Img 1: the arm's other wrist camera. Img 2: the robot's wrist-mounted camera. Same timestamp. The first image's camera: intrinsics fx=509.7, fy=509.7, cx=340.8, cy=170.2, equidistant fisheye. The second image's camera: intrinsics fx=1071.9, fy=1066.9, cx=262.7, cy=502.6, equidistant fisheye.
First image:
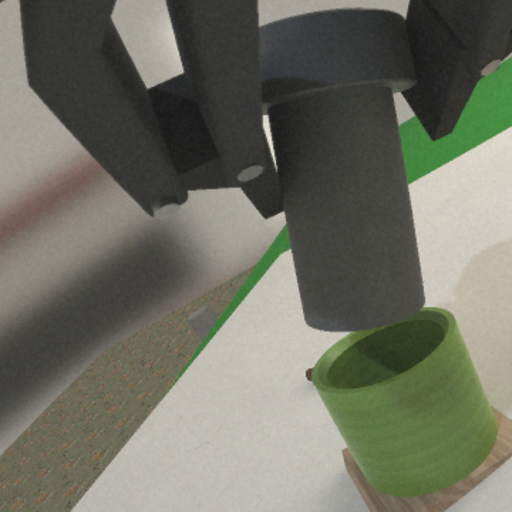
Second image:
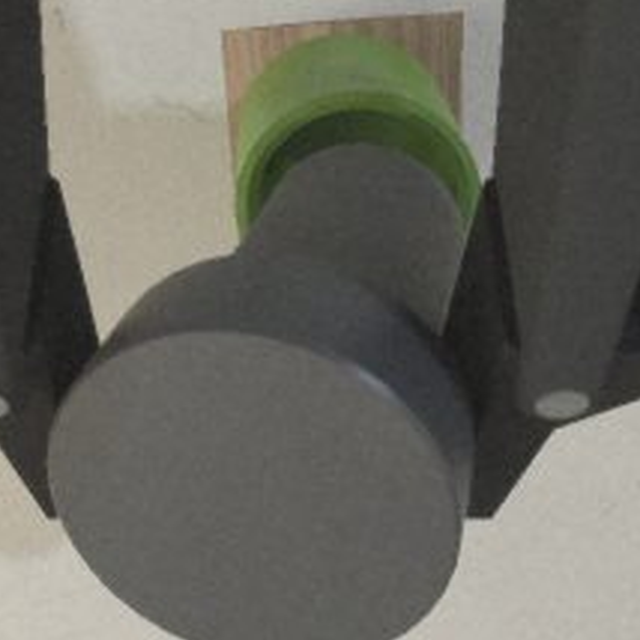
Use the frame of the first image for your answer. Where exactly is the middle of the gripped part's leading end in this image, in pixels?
[364, 308]

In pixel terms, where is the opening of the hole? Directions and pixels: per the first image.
[382, 347]

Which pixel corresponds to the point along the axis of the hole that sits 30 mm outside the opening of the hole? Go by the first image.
[328, 231]

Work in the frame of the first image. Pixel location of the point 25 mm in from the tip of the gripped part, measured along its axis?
[346, 200]

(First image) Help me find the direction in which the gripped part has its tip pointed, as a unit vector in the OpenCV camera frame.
[0.17, 0.99, 0.04]

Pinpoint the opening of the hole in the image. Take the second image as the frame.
[359, 207]

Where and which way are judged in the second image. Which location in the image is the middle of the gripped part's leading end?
[364, 237]

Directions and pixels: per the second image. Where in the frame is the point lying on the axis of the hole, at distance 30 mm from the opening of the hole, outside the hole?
[378, 307]

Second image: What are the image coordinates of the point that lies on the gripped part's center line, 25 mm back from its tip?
[328, 322]

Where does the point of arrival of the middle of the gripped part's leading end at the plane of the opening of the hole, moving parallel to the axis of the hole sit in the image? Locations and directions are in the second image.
[358, 207]

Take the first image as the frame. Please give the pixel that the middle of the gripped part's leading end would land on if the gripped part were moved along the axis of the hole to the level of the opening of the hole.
[382, 346]

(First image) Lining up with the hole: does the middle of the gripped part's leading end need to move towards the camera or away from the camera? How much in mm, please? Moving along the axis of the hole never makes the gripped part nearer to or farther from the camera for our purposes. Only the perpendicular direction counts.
0.0 mm

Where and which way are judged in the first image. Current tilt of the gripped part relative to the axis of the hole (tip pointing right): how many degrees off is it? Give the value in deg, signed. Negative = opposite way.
-14.4

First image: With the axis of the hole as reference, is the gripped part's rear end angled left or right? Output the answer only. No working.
Right
